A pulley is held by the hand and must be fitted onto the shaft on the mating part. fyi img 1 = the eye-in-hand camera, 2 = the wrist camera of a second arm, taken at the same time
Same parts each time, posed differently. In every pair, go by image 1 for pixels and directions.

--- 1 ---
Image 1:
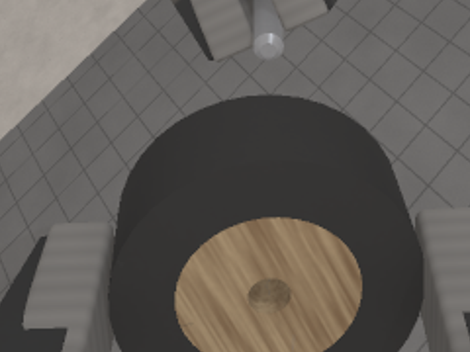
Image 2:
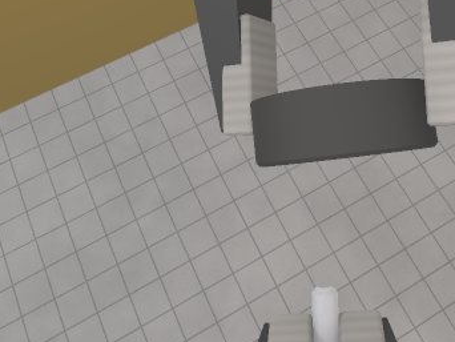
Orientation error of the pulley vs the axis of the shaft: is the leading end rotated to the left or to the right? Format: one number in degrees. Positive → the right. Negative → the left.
-5
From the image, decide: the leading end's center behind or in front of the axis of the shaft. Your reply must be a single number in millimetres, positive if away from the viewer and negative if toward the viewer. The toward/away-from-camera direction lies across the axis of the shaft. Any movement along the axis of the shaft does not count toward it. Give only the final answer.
10.4
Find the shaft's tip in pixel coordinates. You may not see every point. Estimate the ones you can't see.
[268, 50]
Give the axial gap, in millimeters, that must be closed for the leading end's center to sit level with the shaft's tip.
23.5 mm

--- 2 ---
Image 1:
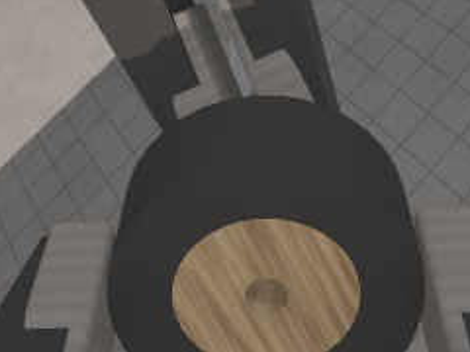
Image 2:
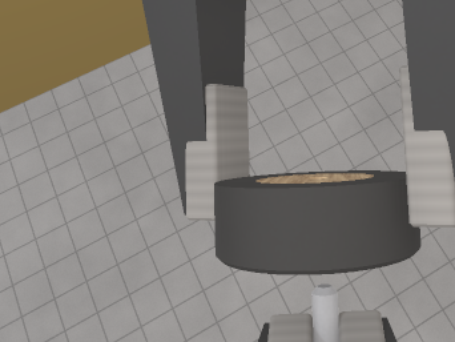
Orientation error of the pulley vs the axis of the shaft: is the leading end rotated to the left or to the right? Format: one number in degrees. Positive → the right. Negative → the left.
0
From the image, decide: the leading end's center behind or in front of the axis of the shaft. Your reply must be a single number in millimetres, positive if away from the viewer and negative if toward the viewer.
-2.0
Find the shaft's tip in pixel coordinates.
[265, 189]
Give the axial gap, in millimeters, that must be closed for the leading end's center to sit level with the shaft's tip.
6.9 mm

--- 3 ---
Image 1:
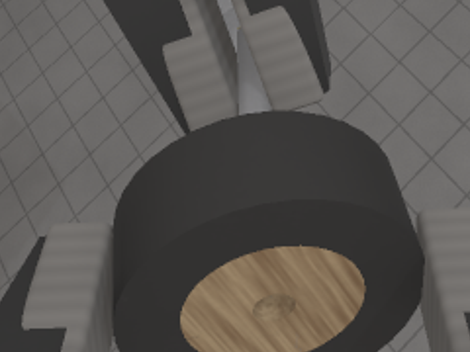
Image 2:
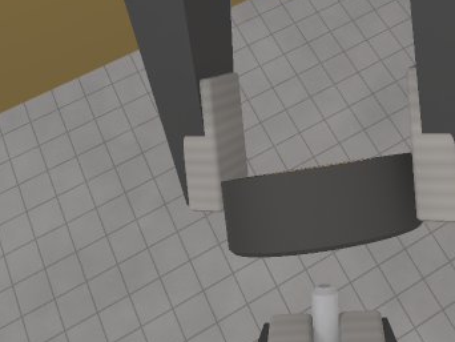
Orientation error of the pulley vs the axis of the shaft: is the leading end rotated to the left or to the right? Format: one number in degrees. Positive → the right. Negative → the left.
-7
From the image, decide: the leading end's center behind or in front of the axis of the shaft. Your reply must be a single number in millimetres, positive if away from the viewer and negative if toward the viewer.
2.0
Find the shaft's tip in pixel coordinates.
[256, 145]
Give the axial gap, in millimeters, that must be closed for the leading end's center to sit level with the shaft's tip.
8.8 mm
